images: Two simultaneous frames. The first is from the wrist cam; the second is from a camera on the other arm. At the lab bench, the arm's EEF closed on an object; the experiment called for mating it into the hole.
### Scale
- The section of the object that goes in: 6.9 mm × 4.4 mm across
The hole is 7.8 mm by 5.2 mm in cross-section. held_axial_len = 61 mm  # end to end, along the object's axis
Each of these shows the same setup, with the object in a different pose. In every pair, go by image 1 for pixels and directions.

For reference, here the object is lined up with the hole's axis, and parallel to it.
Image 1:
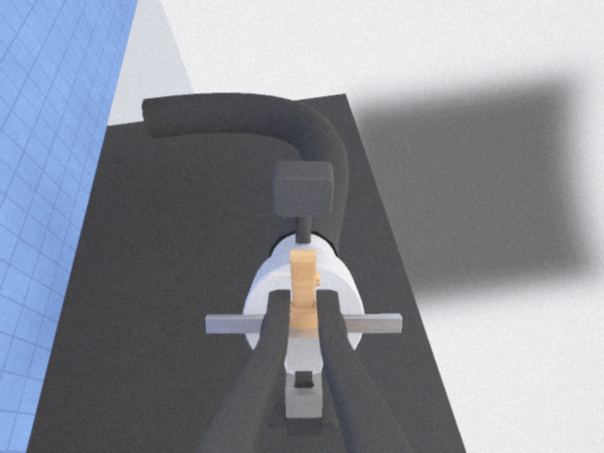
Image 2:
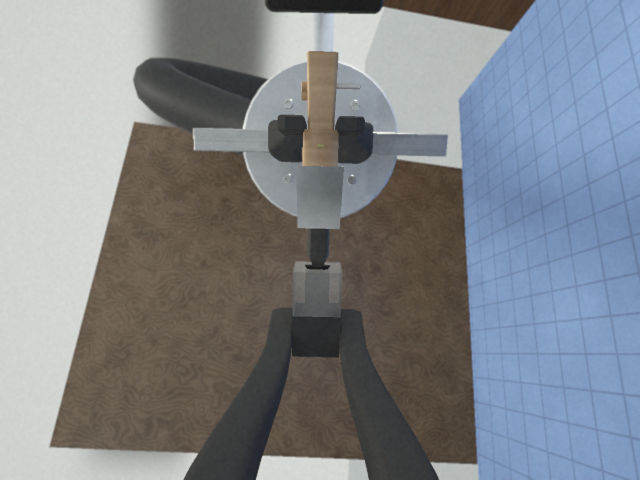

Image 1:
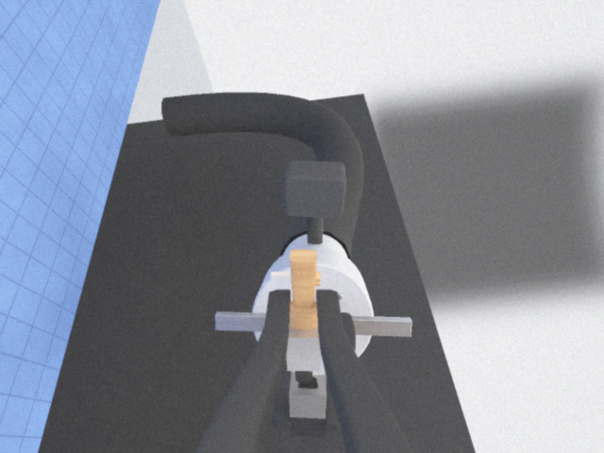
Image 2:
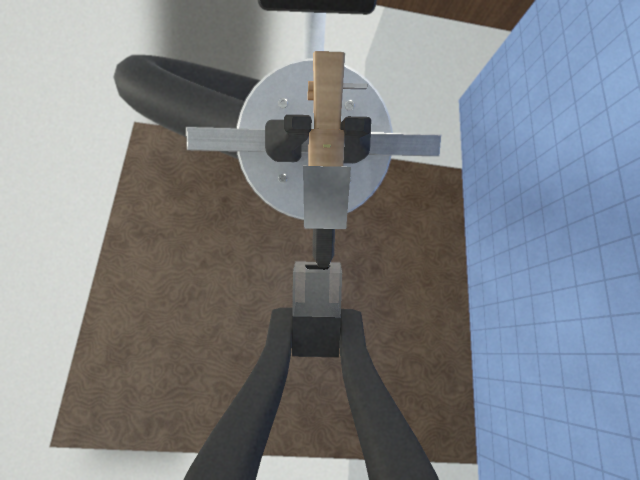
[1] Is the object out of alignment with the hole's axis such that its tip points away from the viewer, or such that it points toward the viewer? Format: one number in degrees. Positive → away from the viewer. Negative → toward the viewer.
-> 0.0

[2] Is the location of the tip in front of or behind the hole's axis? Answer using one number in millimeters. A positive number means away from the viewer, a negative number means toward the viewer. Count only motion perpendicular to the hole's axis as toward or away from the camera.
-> 0.2

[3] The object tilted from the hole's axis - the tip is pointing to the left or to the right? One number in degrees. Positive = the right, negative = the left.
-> 0.0

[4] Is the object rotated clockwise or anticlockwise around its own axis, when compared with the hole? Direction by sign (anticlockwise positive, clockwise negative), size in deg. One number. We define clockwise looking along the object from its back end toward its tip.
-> 1.9

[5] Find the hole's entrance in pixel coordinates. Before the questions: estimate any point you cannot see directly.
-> (308, 382)

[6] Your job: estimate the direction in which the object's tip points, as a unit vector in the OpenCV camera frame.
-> [0.01, 0.88, 0.47]

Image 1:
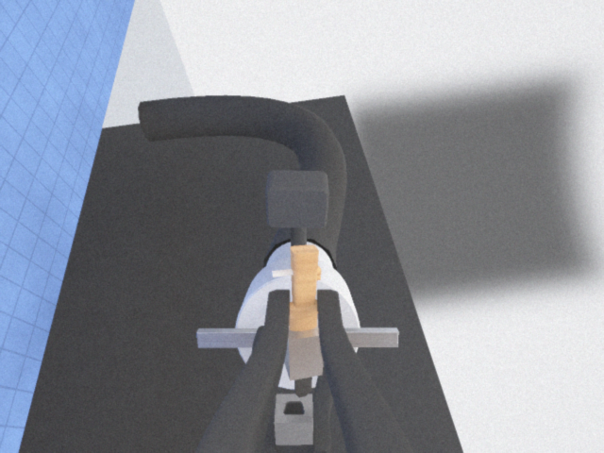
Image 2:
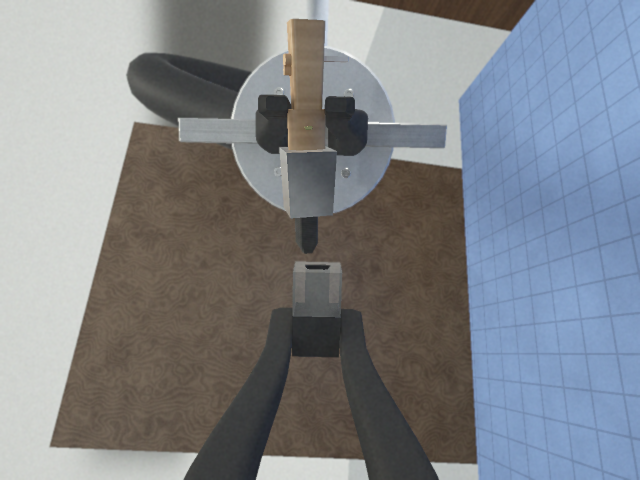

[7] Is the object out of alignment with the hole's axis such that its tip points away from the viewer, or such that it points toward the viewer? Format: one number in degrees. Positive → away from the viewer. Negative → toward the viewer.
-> -9.6

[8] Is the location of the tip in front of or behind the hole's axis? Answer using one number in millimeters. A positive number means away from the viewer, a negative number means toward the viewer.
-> 1.8

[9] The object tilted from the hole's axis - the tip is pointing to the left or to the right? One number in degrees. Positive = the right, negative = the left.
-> -1.4

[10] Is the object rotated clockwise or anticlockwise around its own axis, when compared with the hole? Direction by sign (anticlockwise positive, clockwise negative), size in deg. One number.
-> 14.8

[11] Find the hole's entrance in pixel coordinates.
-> (294, 407)

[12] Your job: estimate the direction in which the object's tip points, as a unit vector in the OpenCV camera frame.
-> [-0.01, 0.95, 0.31]

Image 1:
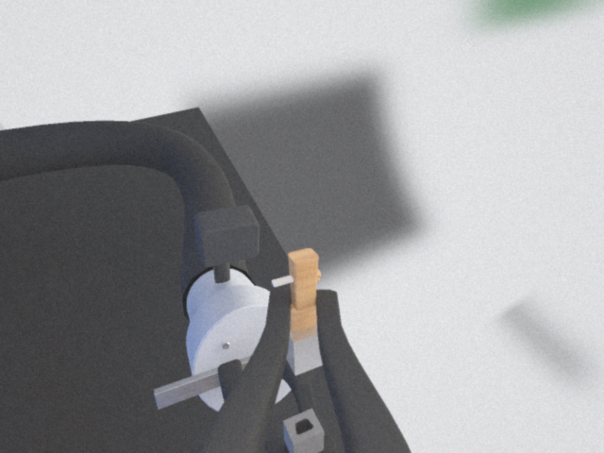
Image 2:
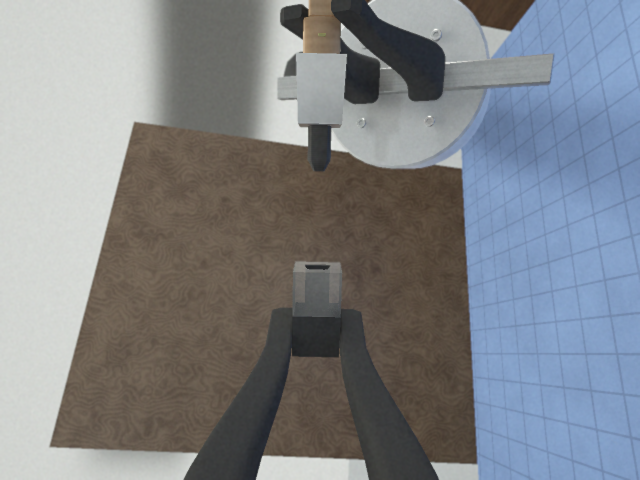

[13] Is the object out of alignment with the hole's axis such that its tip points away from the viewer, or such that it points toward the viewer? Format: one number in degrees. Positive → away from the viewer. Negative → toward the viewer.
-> 0.0

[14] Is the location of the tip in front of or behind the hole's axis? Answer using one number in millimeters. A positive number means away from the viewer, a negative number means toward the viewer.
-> 0.0

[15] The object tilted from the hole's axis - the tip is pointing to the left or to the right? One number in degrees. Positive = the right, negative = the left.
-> 0.0

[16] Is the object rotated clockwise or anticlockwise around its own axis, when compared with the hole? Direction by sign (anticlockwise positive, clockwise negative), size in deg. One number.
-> 0.0

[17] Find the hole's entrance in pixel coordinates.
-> (303, 425)

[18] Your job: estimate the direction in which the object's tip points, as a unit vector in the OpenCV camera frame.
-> [0.01, 0.88, 0.47]

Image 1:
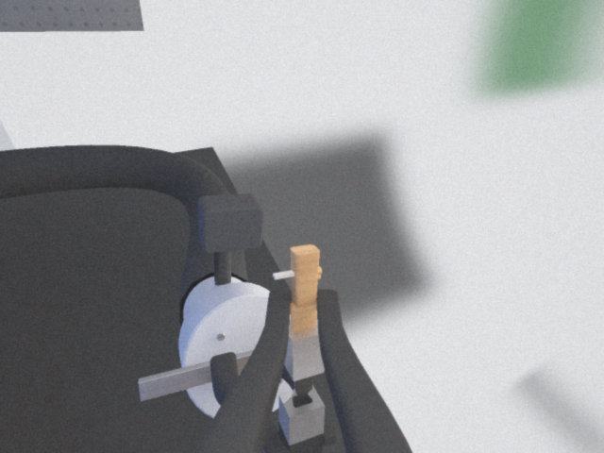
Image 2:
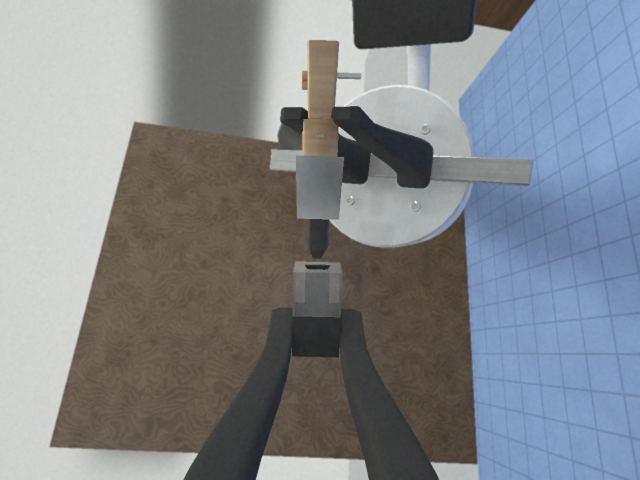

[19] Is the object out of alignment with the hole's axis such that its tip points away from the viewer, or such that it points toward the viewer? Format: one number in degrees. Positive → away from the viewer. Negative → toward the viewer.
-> 0.0

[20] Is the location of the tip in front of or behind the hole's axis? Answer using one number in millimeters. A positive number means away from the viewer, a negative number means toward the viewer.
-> 0.0

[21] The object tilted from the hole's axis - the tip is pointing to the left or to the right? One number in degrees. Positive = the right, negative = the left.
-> 0.4

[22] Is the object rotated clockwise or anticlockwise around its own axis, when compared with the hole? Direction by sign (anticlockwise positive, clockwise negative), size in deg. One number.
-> 0.0

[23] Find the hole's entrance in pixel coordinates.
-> (301, 399)

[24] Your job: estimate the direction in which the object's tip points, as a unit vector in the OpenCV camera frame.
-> [-0.01, 0.95, 0.33]
